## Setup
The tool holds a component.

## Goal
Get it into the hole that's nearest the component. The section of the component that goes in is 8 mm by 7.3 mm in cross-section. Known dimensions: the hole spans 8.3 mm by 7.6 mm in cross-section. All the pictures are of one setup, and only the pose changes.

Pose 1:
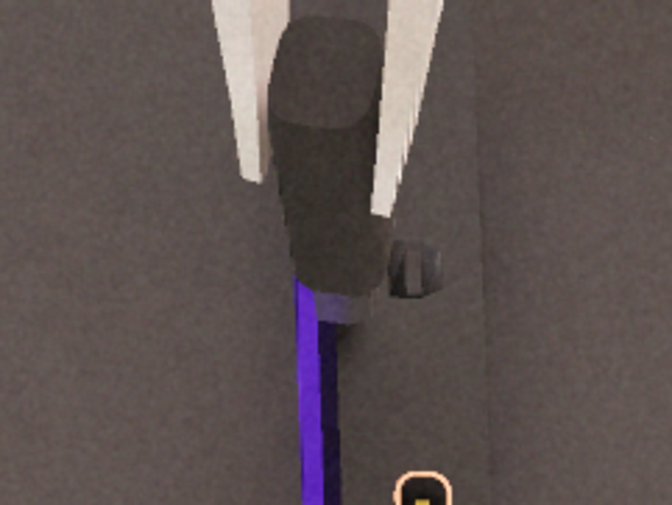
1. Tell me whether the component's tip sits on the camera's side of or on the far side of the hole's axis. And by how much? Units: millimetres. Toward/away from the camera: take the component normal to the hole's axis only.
camera's side, 9.1 mm

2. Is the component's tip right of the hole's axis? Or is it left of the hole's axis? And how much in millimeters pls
left, 7.4 mm

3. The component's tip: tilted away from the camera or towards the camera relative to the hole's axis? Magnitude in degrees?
away, 5°

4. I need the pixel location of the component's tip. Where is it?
[349, 296]

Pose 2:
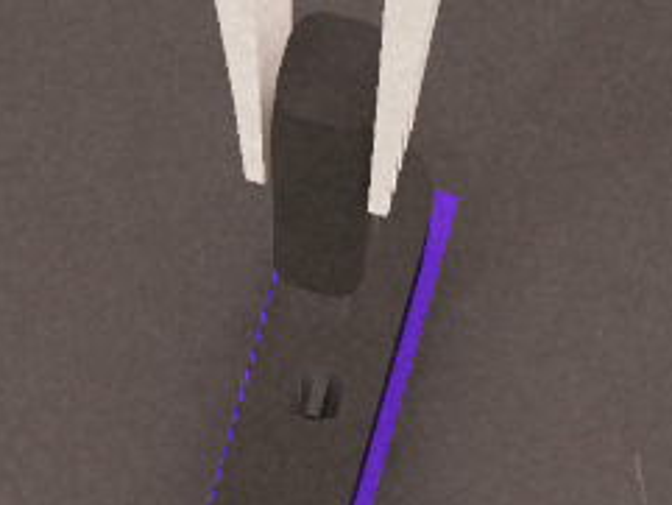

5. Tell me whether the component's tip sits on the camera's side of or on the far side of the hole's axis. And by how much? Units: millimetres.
0.0 mm

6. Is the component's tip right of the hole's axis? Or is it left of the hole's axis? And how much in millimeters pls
0.0 mm

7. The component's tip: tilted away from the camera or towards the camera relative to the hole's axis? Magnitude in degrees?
0°

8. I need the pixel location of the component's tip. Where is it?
[322, 296]

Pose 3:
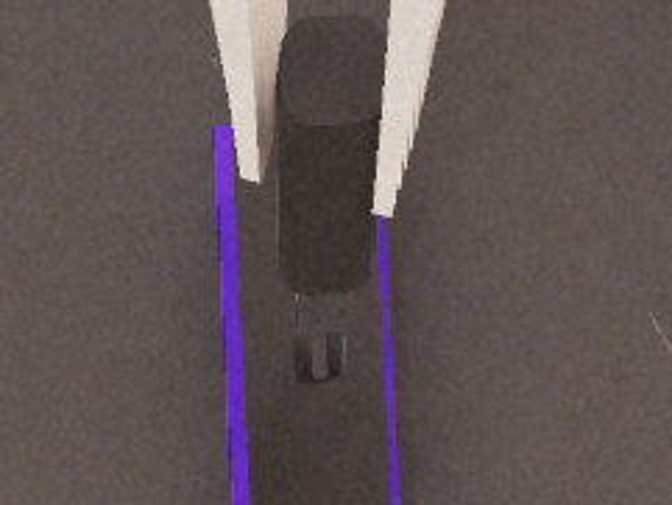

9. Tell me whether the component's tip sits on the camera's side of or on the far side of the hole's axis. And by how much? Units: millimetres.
camera's side, 0.1 mm

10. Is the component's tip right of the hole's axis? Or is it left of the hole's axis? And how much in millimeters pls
0.0 mm

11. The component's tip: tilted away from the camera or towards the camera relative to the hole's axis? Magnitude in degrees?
0°

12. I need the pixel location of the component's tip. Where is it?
[322, 296]

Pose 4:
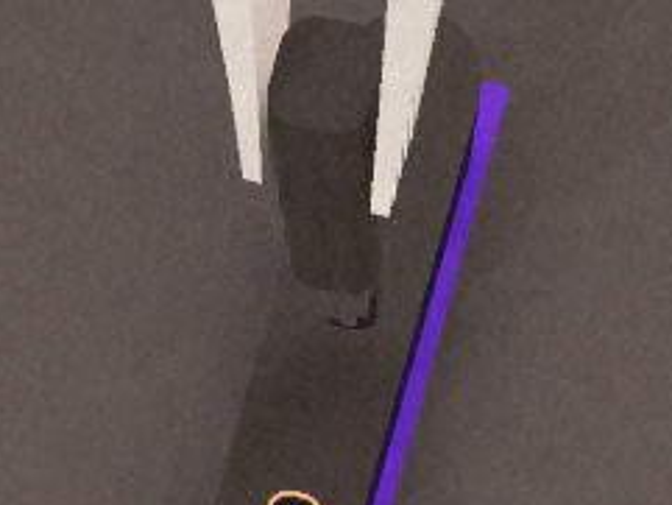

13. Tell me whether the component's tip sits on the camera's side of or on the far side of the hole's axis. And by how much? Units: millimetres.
camera's side, 4.3 mm

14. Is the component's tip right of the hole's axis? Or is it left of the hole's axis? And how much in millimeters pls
left, 1.2 mm

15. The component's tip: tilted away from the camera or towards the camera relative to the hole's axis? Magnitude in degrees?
away, 1°

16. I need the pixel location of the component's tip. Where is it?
[345, 291]

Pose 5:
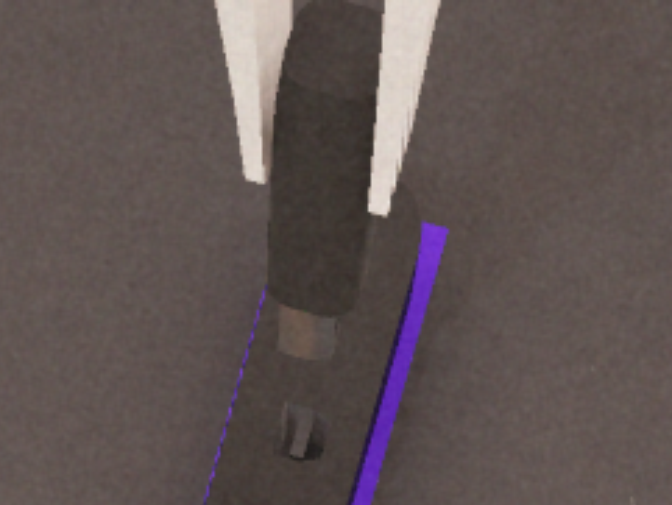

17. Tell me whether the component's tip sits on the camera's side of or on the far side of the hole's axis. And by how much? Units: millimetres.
far side, 3.7 mm

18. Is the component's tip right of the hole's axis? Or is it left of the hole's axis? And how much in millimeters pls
right, 0.9 mm

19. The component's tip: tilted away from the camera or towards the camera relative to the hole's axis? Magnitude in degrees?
towards, 10°

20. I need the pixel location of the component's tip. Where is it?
[311, 334]

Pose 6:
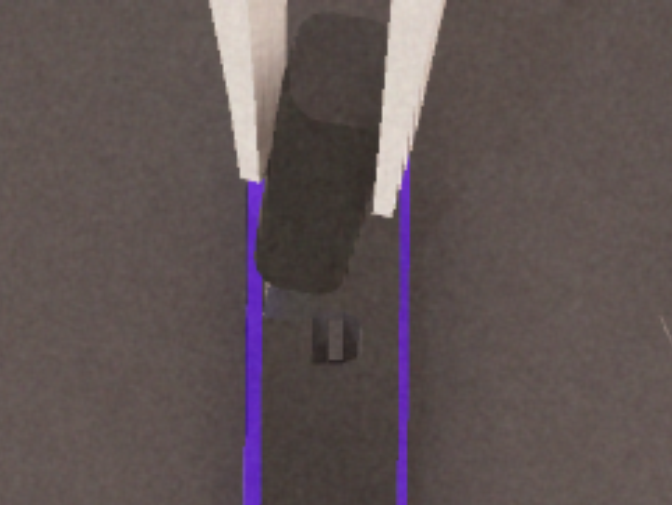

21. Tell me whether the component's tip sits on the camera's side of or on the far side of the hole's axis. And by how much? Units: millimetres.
camera's side, 5.8 mm

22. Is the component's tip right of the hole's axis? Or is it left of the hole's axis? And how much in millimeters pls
left, 6.8 mm

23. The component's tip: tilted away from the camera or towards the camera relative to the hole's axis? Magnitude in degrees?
0°

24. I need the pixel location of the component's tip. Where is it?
[291, 293]

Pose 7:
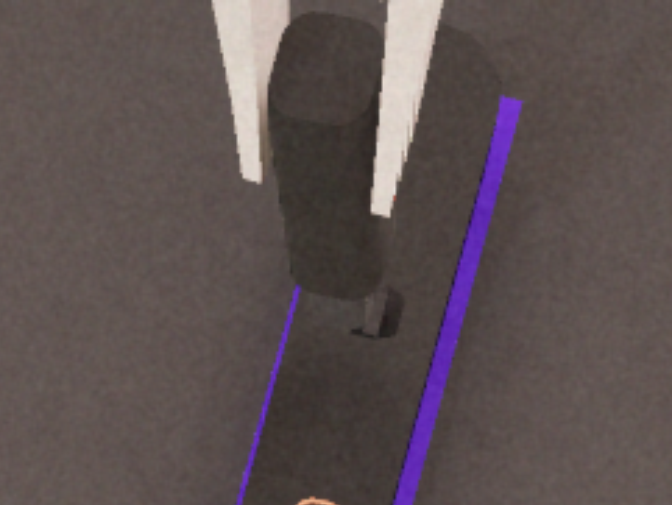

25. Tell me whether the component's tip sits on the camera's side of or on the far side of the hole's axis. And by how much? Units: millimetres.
camera's side, 5.4 mm

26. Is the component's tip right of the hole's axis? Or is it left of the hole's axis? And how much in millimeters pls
left, 4.3 mm

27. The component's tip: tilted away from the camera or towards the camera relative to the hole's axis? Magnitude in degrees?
towards, 1°

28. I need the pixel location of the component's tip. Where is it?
[346, 302]

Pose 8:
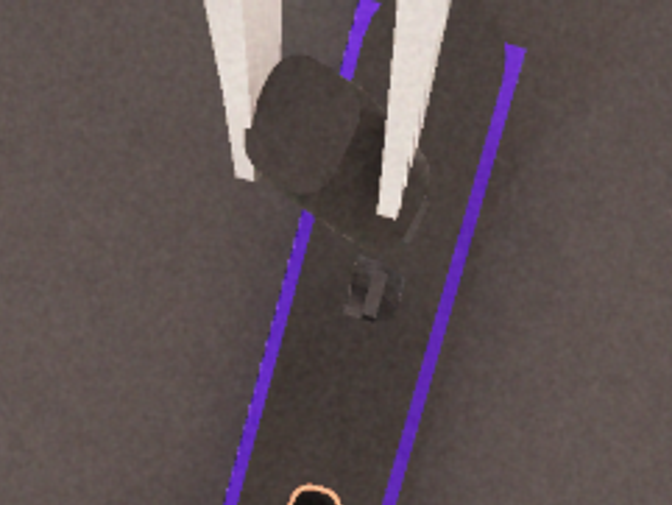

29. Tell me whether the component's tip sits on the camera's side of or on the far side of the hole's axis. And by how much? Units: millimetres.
far side, 4.5 mm

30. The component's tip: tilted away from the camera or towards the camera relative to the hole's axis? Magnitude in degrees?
away, 15°

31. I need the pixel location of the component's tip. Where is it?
[397, 210]
